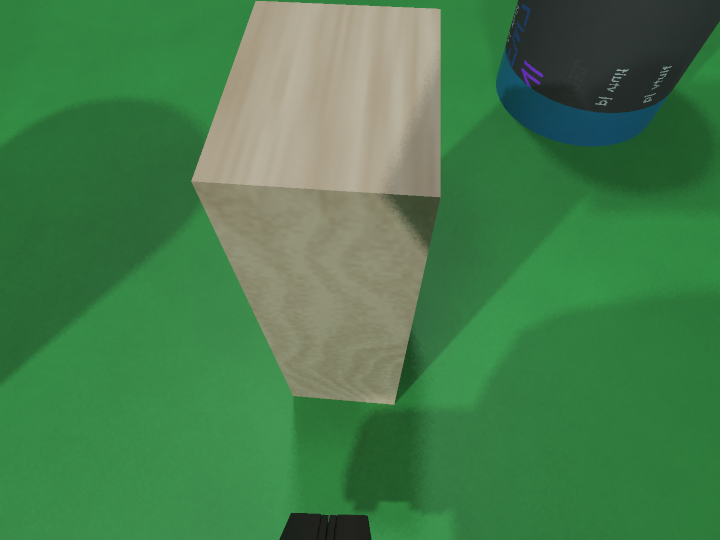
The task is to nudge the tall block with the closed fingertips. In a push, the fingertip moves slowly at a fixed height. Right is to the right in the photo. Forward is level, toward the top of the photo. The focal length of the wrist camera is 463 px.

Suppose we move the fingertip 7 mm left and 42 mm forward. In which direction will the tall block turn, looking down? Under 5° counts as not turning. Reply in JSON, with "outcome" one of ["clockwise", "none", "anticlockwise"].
{"outcome": "clockwise"}

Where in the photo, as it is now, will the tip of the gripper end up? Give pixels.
(303, 335)

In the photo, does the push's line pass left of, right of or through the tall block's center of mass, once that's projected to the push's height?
Left of it

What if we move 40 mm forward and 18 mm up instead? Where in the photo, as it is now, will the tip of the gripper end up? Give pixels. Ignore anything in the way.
(329, 310)

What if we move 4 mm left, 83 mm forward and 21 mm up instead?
(319, 146)

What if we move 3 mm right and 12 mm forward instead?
(346, 471)
